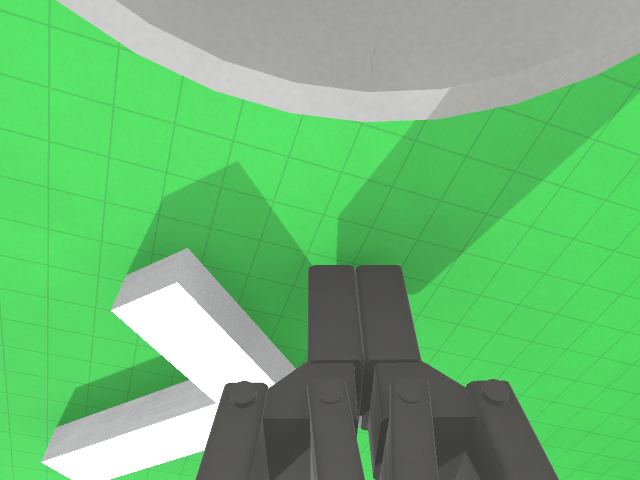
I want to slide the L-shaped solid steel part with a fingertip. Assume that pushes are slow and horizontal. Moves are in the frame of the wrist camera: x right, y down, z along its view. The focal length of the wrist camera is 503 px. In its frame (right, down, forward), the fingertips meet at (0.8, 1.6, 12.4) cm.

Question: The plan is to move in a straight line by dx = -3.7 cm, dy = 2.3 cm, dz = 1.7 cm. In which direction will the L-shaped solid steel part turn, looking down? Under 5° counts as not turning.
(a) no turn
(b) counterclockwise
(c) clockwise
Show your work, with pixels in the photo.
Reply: The push goes from (352, 302) to (218, 375).
In the photo, it goes mostly left.
The center of mass is at (182, 396).
The push's line passes through the center of mass.
Pushing left, through the center of mass, slides it with almost no turn.
Answer: a

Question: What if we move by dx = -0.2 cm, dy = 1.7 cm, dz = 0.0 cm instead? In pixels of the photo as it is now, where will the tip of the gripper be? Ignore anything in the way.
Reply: (346, 373)
